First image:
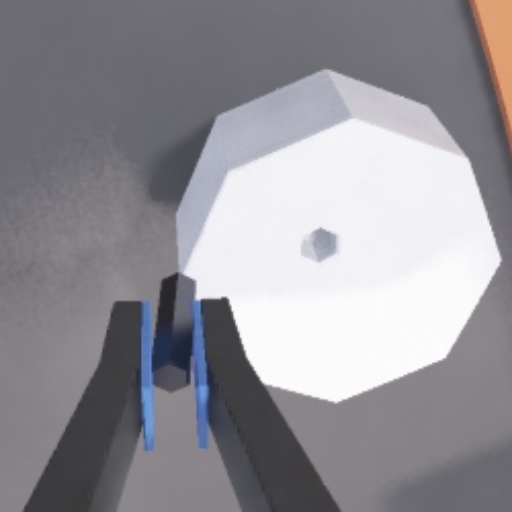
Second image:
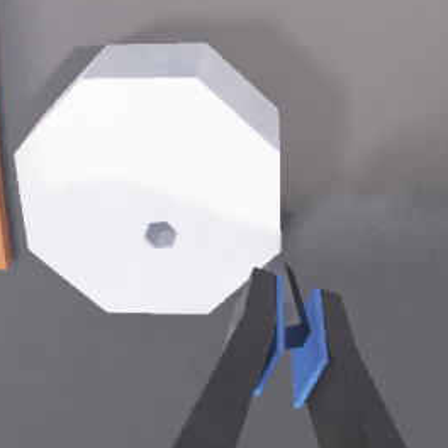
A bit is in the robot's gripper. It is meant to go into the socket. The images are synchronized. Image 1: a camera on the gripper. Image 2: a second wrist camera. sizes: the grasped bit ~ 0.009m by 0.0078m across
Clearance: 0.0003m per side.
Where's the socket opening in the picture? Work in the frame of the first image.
(319, 247)
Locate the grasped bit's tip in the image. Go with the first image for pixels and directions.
(179, 286)
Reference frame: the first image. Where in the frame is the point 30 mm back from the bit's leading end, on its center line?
(170, 374)
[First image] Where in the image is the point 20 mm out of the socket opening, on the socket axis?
(334, 292)
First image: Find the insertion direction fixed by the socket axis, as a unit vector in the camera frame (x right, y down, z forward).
[0.01, -0.33, 0.94]
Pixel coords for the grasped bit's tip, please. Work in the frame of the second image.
(277, 273)
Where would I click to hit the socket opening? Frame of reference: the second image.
(160, 236)
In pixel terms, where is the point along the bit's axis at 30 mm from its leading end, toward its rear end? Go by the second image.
(292, 334)
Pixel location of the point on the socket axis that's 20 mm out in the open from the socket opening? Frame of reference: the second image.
(151, 274)
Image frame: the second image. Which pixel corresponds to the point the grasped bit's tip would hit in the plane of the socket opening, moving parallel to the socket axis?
(277, 261)
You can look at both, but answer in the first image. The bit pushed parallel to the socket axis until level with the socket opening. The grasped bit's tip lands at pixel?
(178, 271)
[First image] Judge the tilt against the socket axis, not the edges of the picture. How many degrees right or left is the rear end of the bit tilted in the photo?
6° left.
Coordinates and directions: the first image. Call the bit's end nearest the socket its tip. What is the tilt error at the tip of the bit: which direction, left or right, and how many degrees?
Right, 6°
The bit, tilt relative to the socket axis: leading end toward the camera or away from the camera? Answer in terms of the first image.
Toward
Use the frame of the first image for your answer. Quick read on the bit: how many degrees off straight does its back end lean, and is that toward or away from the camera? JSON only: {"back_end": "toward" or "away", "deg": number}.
{"back_end": "away", "deg": 4}
